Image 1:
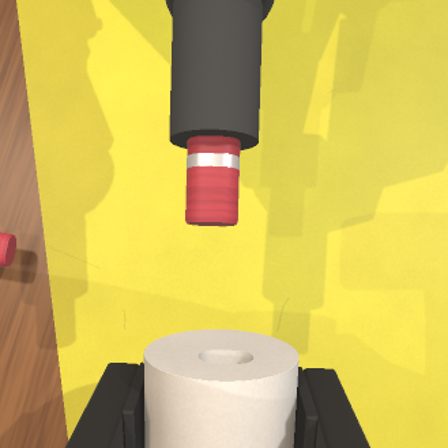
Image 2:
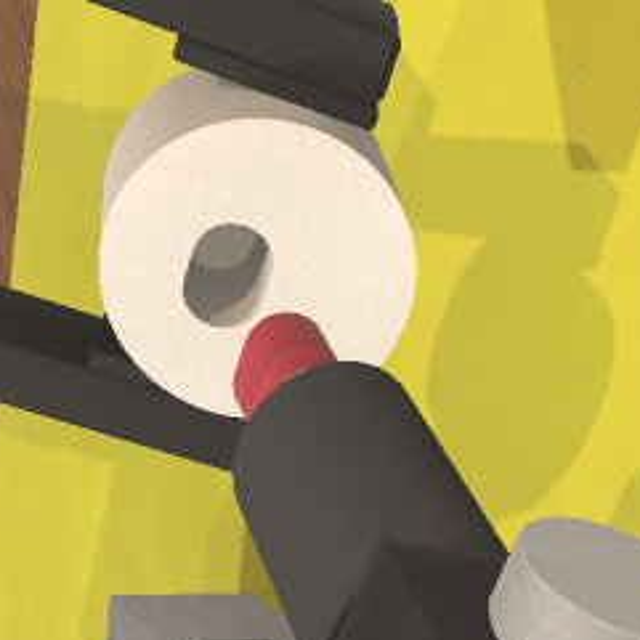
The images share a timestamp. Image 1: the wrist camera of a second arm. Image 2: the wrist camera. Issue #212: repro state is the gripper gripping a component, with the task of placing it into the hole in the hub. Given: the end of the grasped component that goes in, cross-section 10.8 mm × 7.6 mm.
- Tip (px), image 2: (277, 363)
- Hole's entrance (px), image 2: (227, 276)
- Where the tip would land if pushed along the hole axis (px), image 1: (209, 352)
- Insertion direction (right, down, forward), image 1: [-0.02, 0.98, 0.21]
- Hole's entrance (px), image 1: (225, 356)
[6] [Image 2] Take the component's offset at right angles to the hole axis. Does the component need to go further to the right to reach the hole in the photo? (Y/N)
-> N
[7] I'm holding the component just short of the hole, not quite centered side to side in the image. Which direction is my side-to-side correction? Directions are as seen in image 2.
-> Leftward.
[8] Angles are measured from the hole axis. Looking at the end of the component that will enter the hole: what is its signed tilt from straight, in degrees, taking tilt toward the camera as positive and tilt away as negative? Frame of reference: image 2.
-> 4.8°
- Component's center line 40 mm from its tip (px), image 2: (411, 618)
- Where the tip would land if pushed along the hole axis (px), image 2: (259, 251)
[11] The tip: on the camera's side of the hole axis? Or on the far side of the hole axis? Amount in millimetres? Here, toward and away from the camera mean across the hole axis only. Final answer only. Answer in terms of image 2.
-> Camera's side, 2.3 mm
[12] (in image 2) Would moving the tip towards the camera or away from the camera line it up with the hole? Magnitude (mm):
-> Away, 2.3 mm
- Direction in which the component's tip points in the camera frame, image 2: [-0.34, -0.59, 0.73]
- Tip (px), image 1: (211, 224)
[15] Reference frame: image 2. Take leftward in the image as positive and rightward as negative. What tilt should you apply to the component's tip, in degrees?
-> -10.0°
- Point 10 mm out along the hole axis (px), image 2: (231, 314)
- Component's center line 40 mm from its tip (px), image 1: (217, 27)
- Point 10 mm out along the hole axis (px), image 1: (227, 311)
